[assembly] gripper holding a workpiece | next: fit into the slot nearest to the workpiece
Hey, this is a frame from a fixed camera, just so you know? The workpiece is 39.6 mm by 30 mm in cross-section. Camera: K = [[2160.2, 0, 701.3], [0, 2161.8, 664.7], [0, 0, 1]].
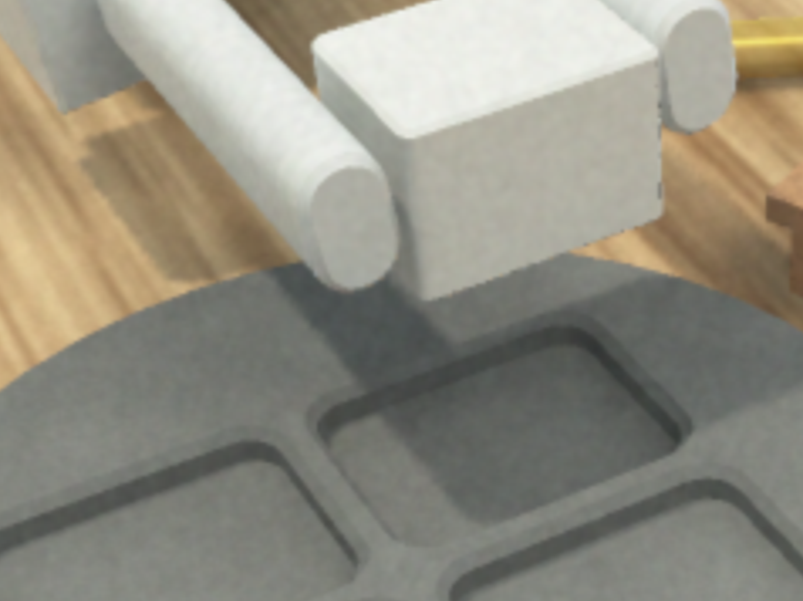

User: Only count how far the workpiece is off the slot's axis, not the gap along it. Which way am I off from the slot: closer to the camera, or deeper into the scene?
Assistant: Deeper into the scene.
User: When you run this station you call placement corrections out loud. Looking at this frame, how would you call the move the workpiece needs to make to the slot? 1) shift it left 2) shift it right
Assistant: 1
